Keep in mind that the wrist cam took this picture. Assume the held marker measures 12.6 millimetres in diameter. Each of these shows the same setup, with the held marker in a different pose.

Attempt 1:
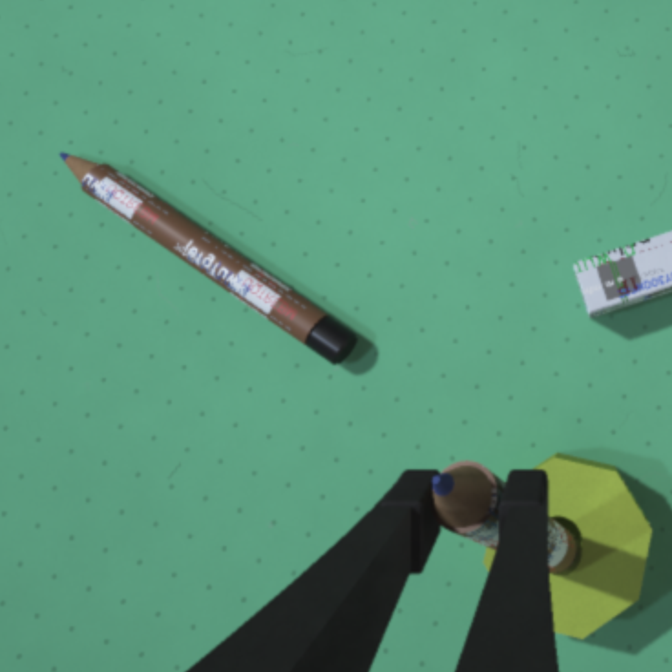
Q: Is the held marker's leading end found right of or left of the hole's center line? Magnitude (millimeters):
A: right, 1 mm
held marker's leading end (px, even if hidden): (561, 553)
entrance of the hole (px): (557, 542)
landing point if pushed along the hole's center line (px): (561, 551)

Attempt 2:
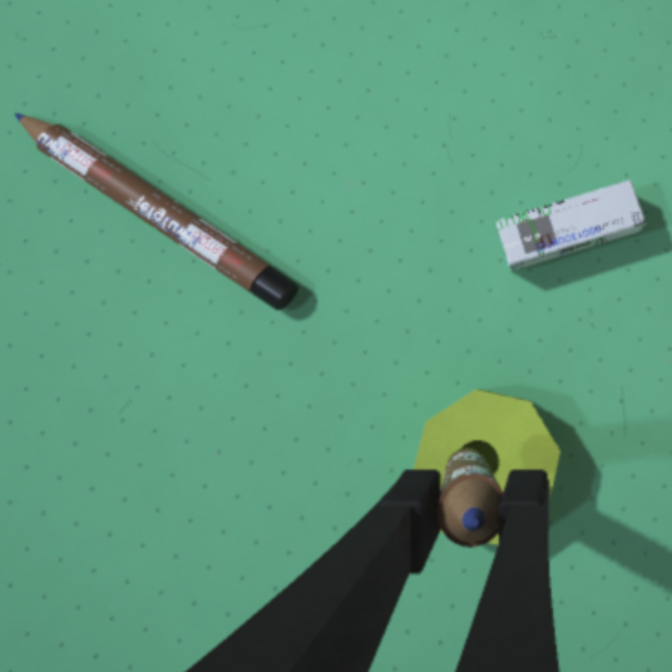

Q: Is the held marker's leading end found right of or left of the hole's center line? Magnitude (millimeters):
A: left, 2 mm
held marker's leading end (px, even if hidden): (466, 468)
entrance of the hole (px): (477, 463)
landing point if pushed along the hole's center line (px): (472, 459)

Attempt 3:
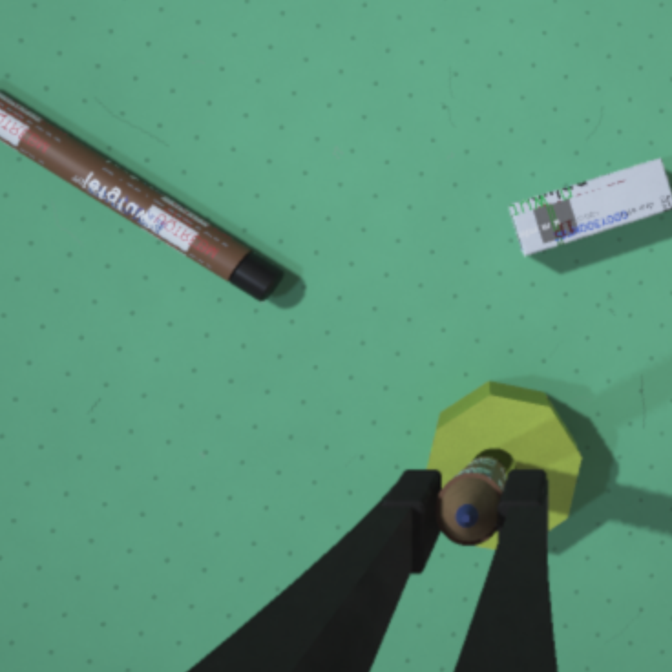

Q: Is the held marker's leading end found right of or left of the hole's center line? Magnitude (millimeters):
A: left, 2 mm
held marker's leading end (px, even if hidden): (485, 476)
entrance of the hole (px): (493, 471)
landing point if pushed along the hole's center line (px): (485, 466)

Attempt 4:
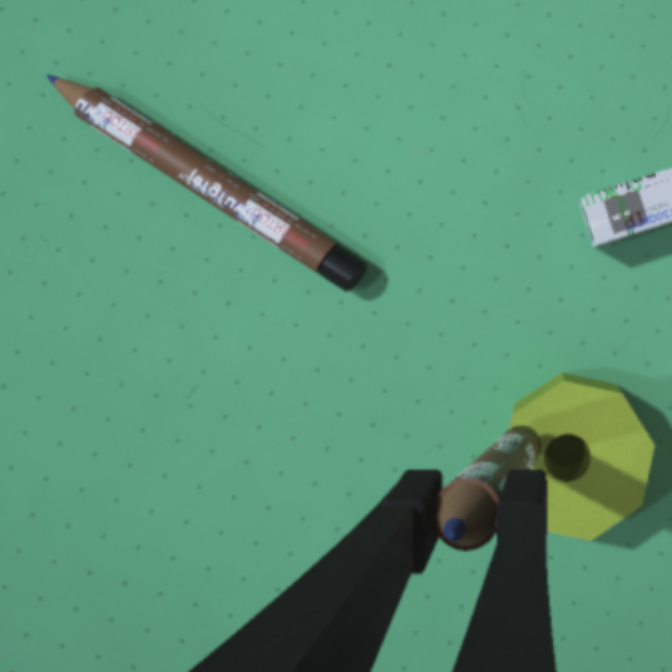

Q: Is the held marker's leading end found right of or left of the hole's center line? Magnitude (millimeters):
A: left, 15 mm
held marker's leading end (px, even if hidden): (521, 445)
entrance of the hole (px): (567, 457)
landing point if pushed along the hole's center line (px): (522, 438)

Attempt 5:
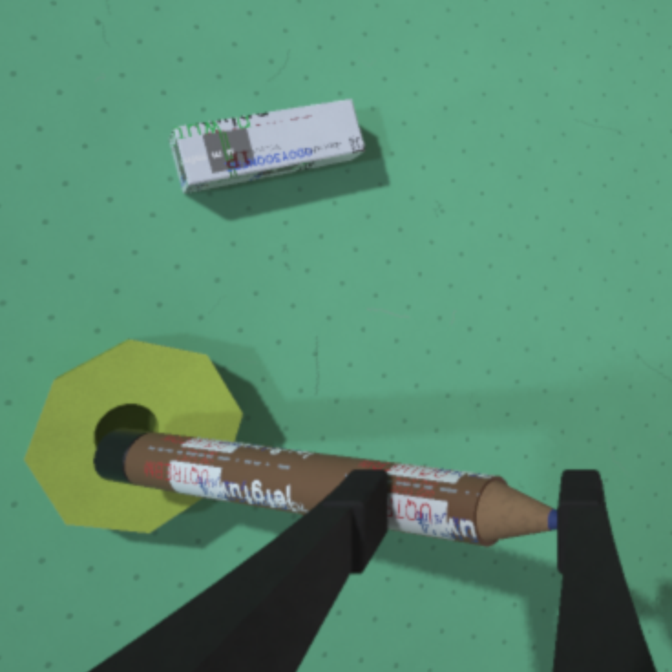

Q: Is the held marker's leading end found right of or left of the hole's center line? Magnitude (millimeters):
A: left, 3 mm
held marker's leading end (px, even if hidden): (116, 454)
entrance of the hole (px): (126, 432)
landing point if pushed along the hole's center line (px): (114, 444)

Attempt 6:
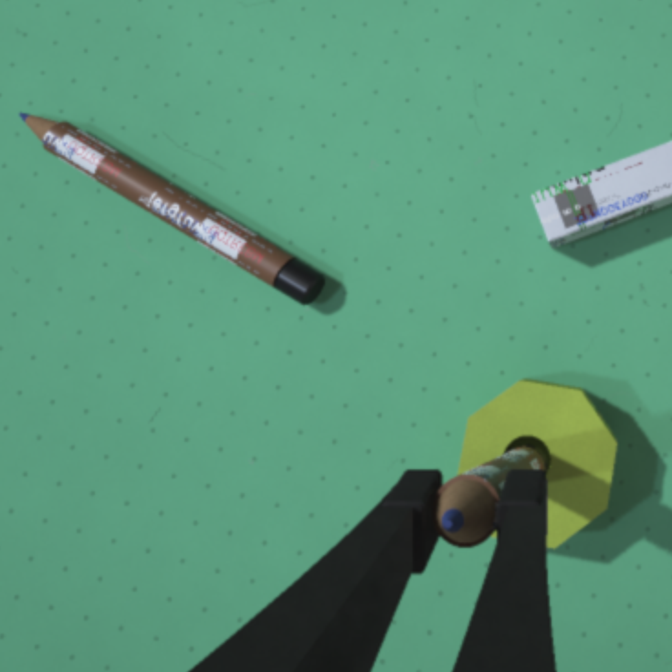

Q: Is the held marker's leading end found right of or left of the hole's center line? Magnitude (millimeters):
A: right, 1 mm
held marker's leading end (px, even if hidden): (528, 465)
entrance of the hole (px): (526, 460)
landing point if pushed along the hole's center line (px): (528, 464)

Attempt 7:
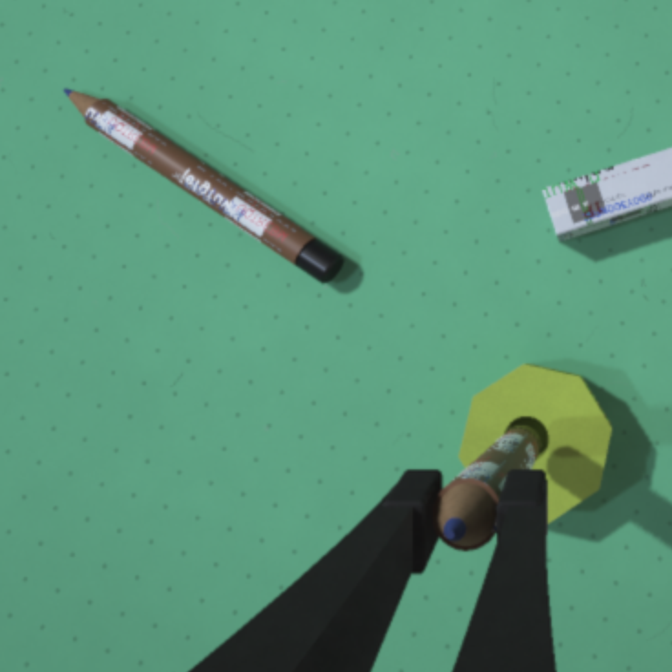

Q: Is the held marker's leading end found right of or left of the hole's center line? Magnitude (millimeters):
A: 0 mm
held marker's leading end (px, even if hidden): (521, 445)
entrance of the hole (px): (525, 439)
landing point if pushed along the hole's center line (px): (525, 439)

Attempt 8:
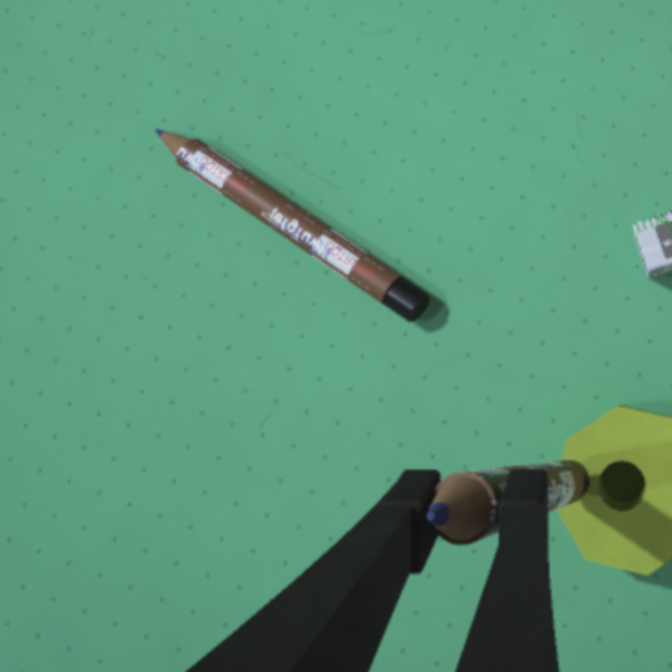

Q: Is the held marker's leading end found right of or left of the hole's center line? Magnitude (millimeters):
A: left, 16 mm
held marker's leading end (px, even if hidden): (570, 480)
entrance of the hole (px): (622, 485)
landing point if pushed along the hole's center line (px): (573, 477)
